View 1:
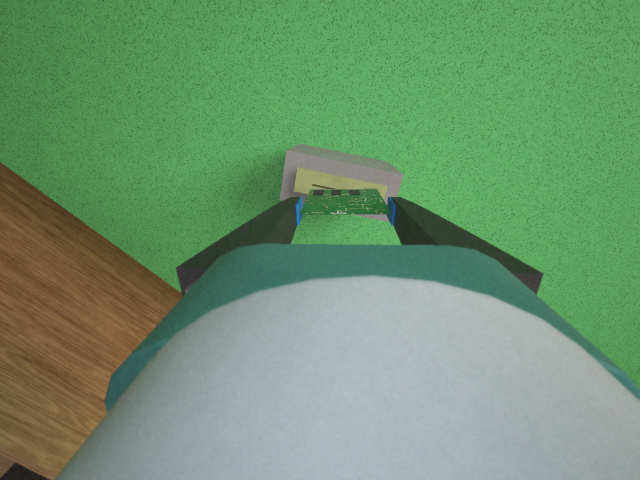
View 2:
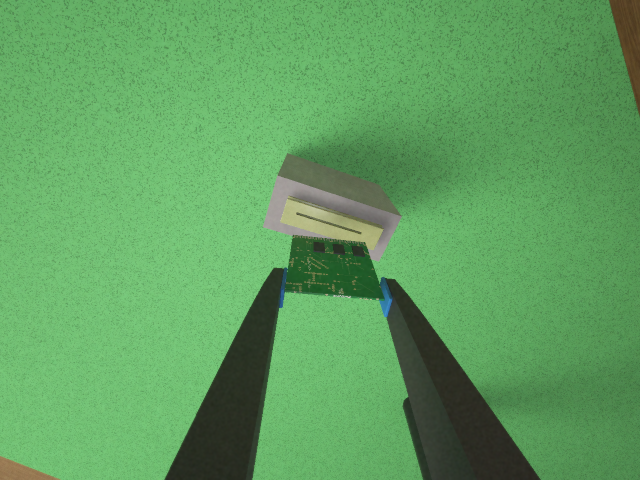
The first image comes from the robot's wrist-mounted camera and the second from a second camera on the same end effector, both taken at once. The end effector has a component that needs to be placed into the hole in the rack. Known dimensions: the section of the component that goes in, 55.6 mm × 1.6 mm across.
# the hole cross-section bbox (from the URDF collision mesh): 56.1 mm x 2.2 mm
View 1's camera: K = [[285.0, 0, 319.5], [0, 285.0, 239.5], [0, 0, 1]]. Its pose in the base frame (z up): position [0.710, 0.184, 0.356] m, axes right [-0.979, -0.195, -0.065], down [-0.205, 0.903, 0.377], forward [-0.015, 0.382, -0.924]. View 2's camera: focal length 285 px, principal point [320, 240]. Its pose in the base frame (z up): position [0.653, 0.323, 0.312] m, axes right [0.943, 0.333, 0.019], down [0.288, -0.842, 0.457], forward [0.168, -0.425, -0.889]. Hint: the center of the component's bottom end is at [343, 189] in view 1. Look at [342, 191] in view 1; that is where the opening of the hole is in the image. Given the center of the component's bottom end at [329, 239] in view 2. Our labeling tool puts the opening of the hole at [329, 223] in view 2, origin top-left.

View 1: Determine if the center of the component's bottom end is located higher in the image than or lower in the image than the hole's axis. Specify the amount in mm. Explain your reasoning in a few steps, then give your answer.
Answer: Leading end at [343, 189], hole at [342, 191]
Gap along the axis ≈ 17.7 mm
Pushed straight in, it lands at [343, 185]
Its miss has a component of 5.8 px toward the top of the picture
Scale that way ≈ 1.11 px/mm
Offset = 5.8 / 1.11 = 5.2 mm
Answer: higher, 5.2 mm
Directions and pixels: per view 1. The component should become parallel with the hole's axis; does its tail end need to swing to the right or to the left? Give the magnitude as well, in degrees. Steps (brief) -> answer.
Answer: Leading end at [343, 189]
50 mm back along its center line: [344, 205]
If it were straight, that would be at [344, 205]
The difference has a component of 0.0 px to the right
At about 1.49 px/mm, that's 0.0 / 1.49 = 0.0 mm
Its tail end leans asin(0.0 / 50) = 0° that way
Answer: 0°
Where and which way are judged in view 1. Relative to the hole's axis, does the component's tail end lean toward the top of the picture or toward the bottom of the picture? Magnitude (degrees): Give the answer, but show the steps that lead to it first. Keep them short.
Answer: Leading end at [343, 189]
50 mm back along its center line: [344, 205]
If it were straight, that would be at [344, 205]
The difference has a component of 0.0 px toward the top of the picture
At about 1.44 px/mm, that's 0.0 / 1.44 = 0.0 mm
Its tail end leans asin(0.0 / 50) = 0° that way
Answer: 0°
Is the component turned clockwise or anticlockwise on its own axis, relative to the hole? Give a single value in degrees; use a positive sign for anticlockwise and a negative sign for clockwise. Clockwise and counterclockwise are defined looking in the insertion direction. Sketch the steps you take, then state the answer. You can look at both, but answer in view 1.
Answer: Across its leading end, its midline runs from [311, 189] to [376, 189]
Matched to the hole, that would run from [311, 183] to [375, 196]
So it's rolled about 12° anticlockwise
Answer: 12
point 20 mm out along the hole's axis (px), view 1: [342, 196]
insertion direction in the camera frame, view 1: [0.06, -0.38, 0.92]
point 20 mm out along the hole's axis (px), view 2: [331, 234]
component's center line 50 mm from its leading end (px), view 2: [333, 276]
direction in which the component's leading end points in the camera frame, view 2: [-0.02, -0.46, 0.89]
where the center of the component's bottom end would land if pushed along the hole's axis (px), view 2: [328, 229]
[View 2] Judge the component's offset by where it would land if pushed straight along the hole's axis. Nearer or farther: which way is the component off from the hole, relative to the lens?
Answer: Farther
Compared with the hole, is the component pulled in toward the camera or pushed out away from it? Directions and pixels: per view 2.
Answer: Pushed out
